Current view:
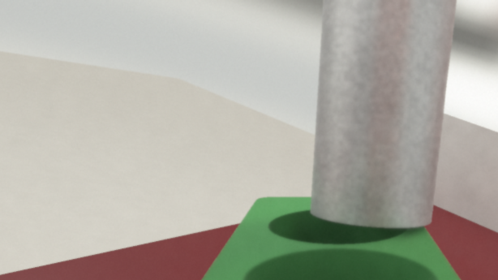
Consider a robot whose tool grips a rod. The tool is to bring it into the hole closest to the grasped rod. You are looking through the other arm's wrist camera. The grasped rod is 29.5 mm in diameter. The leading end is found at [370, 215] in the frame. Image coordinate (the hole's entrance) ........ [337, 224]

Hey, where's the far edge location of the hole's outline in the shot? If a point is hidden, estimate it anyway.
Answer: [339, 208]
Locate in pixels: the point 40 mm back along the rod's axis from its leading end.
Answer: [385, 42]
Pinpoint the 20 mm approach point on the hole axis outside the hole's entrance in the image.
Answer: [338, 140]
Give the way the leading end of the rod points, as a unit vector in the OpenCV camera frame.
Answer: [-0.07, 0.97, 0.22]
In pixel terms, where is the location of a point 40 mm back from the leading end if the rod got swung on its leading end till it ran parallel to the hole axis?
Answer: [374, 40]
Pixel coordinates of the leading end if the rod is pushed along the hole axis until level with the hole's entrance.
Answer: [370, 222]
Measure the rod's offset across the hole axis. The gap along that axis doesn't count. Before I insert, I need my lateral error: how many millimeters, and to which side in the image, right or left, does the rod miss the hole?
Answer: 8 mm, right
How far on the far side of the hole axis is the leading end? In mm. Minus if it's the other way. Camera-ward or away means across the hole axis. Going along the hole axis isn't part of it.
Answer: 2
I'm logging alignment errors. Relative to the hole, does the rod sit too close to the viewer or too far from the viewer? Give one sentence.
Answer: It sits too far from the viewer.
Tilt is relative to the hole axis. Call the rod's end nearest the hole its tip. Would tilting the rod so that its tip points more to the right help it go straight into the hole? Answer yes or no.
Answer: yes
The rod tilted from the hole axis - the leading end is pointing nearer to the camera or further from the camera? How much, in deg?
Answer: nearer, 4 deg
